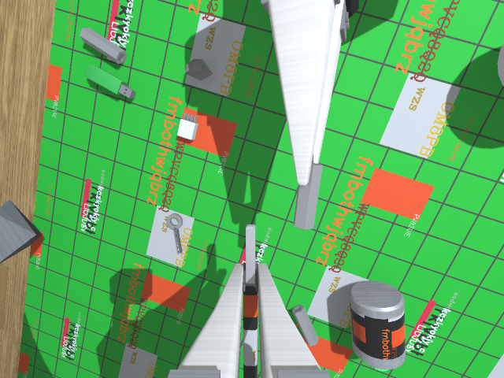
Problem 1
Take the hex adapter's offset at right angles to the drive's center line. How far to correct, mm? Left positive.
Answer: 34 mm
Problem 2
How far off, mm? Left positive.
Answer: -34 mm
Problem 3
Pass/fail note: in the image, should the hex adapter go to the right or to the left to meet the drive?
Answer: To the left
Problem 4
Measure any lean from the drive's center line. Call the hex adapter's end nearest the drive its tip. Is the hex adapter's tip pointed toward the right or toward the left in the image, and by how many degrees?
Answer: Toward the left, 5°
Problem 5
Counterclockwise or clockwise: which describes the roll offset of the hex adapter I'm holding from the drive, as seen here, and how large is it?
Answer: Clockwise, 30°.
